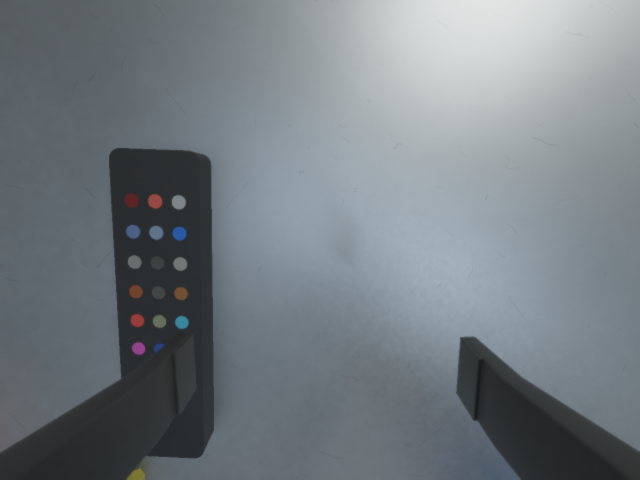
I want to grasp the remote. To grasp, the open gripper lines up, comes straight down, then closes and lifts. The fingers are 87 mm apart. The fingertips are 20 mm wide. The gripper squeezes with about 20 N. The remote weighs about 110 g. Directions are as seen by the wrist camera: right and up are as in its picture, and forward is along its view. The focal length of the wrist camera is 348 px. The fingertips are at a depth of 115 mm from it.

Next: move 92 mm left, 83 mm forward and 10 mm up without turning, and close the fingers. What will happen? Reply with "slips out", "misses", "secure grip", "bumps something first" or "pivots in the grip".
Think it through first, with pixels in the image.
Open fingertips: (86, 292) and (237, 294)
Their height above the table: 4 mm
Way in: clear.
The fingers overlap it by 14 mm from their tips.
Width at the pads: 45 mm
Once gripped, the pads press on it head-on.
Weight: about 110 g
Center of mass: (167, 308), 8 mm horizontally from the middle of where it's gripped
The pads can hold that.
Answer: secure grip
